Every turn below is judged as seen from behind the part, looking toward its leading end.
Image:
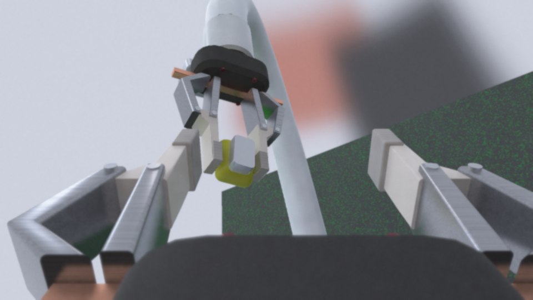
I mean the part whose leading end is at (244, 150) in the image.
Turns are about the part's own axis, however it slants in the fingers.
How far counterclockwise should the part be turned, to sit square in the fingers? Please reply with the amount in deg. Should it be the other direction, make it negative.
-6
